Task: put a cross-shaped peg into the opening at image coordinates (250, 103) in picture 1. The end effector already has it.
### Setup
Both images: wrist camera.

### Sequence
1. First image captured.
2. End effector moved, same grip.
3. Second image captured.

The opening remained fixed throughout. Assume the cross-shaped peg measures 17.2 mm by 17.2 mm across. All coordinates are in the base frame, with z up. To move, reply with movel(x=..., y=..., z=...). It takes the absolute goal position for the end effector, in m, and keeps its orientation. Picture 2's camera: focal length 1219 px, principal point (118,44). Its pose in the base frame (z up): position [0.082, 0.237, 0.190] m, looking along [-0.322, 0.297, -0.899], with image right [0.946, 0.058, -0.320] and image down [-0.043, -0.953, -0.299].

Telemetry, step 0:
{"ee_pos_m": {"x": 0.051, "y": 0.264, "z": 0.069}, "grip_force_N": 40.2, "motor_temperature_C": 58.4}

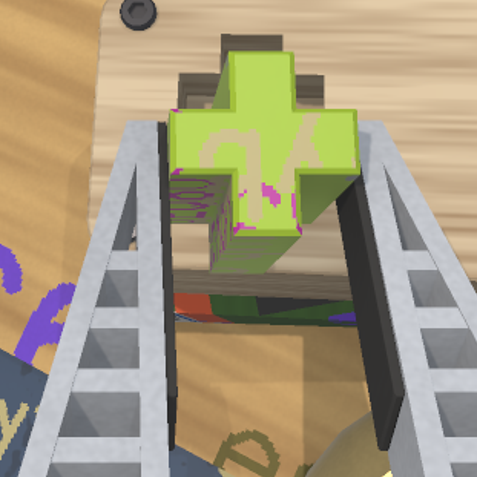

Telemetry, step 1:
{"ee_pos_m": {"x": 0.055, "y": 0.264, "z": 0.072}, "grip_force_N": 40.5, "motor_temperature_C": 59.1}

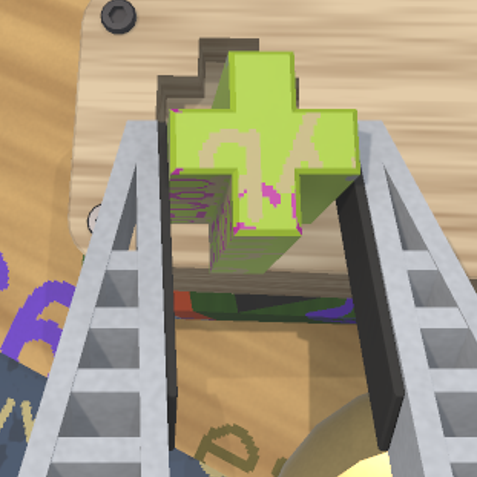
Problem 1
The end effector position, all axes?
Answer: {"x": 0.055, "y": 0.264, "z": 0.072}
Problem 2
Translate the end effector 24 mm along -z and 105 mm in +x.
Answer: movel(x=0.160, y=0.264, z=0.048)
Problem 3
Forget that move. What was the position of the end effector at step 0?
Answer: {"x": 0.051, "y": 0.264, "z": 0.069}
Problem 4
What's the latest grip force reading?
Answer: 40.5 N
